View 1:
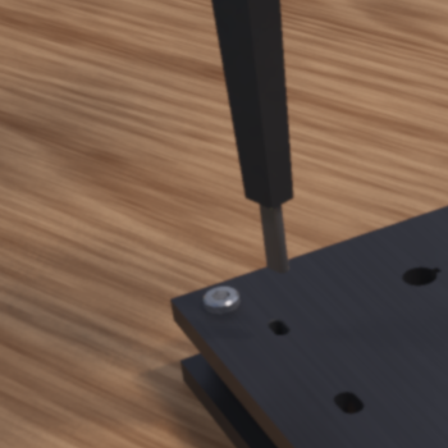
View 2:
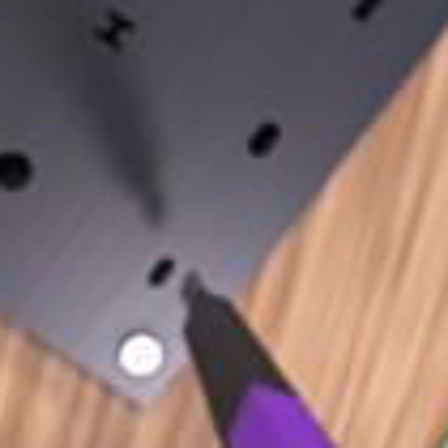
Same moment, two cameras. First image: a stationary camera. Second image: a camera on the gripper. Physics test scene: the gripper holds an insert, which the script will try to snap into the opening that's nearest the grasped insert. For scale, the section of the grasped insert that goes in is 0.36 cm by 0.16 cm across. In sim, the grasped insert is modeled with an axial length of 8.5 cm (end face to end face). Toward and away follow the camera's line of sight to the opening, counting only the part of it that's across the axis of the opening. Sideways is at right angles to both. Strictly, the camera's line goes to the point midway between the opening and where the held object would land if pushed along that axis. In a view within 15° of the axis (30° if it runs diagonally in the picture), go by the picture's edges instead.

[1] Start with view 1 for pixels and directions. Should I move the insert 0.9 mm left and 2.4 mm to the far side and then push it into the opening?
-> Not yet. Turn the insert 18° clockwise, as seen from its rear end. Then make that move, and slide it straight in.
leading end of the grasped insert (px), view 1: (277, 268)
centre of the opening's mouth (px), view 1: (278, 327)
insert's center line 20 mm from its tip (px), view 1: (261, 131)
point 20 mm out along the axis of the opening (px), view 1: (262, 198)
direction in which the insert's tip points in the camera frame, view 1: [0.03, 0.87, 0.49]
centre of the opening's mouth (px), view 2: (161, 272)
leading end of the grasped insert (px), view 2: (189, 284)
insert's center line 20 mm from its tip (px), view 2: (221, 346)
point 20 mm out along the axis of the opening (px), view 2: (188, 328)
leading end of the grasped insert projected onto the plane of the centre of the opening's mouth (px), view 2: (174, 256)
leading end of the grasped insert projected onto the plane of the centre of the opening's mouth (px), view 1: (286, 336)
